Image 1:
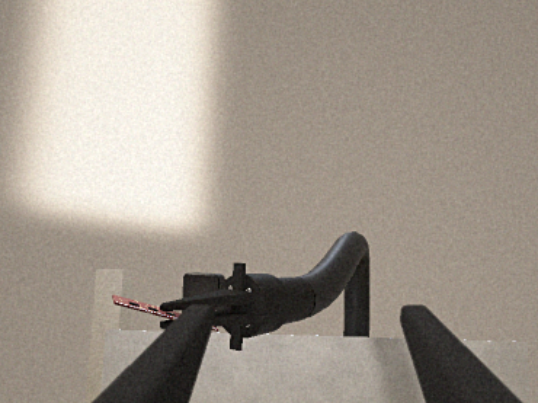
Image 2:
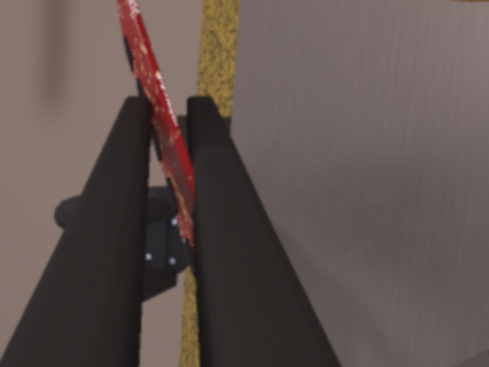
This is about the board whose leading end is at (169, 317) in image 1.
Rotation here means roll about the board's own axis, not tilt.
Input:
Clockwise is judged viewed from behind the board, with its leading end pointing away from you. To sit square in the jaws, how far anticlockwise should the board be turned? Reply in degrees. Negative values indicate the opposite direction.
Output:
-17

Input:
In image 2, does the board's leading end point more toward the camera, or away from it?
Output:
Away

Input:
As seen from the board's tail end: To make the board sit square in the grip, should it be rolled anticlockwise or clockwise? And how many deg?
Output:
Clockwise, 17°
